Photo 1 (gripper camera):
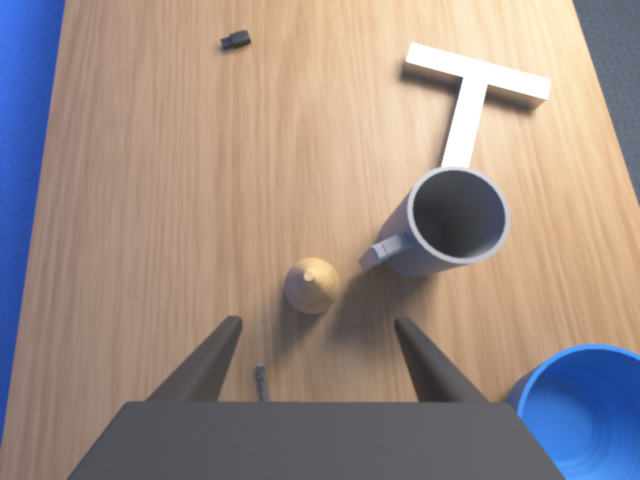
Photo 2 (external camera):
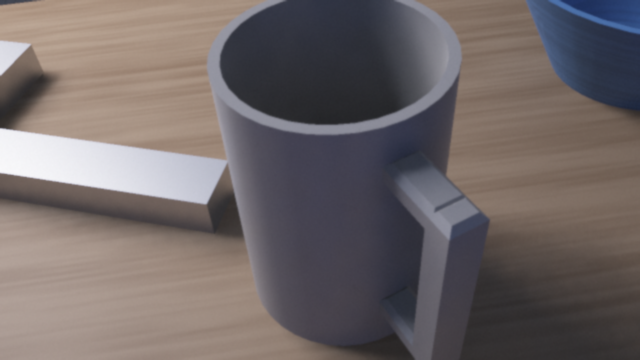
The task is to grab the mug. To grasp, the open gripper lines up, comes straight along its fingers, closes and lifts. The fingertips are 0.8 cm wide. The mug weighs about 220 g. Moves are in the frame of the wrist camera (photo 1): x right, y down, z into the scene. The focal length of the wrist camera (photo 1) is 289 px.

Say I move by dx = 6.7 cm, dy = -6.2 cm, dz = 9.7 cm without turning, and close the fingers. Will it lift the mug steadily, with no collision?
Yes.
